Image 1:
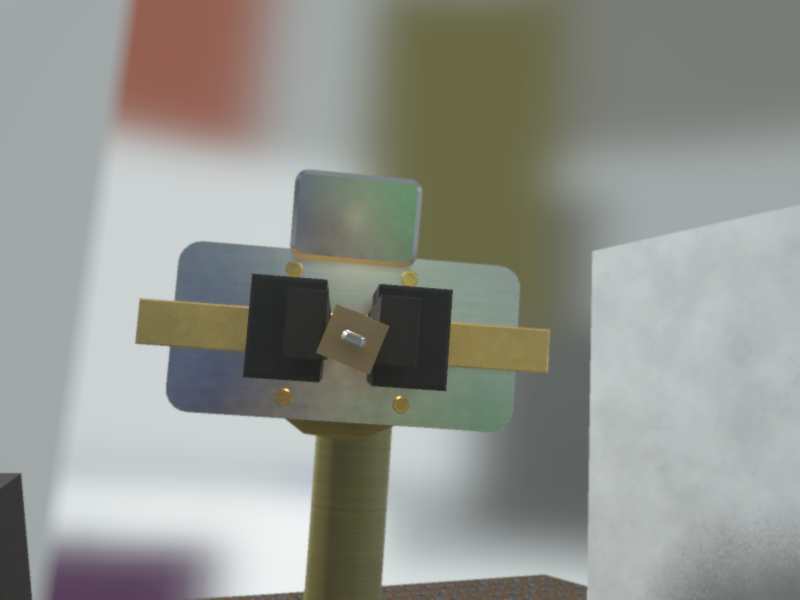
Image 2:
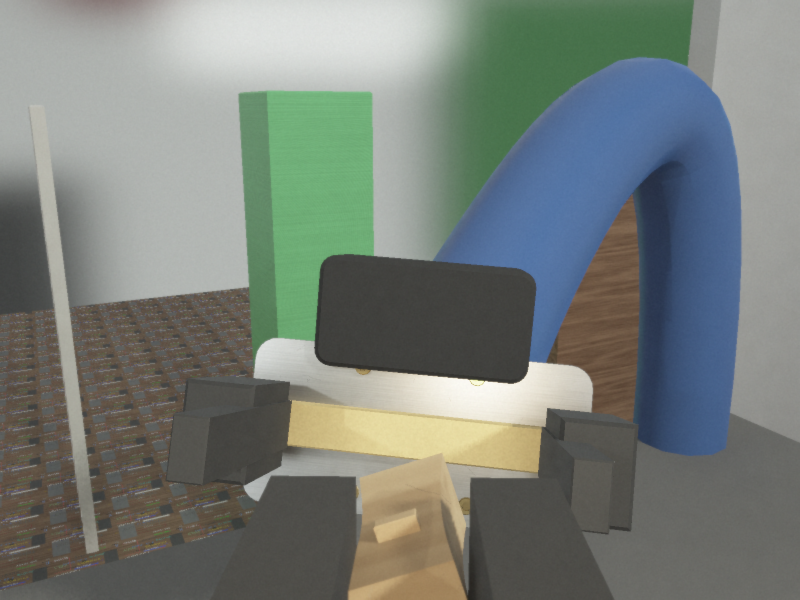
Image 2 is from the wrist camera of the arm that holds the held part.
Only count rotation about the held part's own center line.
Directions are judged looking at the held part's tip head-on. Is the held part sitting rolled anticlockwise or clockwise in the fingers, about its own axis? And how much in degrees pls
clockwise, 18 degrees

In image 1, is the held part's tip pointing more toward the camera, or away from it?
toward

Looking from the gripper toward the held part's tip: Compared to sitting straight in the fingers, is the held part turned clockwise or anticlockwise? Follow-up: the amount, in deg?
anticlockwise, 18 degrees

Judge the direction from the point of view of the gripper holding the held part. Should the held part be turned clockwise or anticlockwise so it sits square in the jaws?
clockwise
